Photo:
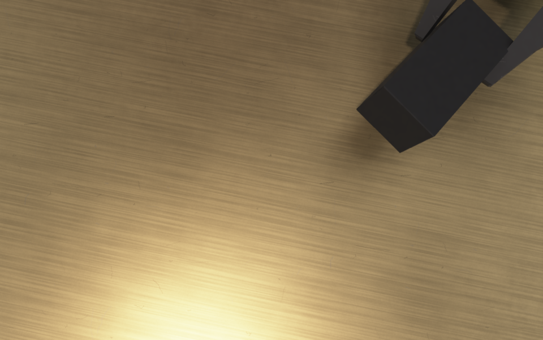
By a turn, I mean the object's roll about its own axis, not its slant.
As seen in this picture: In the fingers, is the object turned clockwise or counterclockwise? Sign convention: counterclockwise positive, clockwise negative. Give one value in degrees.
-16

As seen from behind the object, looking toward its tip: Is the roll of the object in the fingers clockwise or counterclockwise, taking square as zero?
counterclockwise

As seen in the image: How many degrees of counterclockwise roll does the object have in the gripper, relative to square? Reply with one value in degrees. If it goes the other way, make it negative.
-16

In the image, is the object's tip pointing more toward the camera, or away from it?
toward
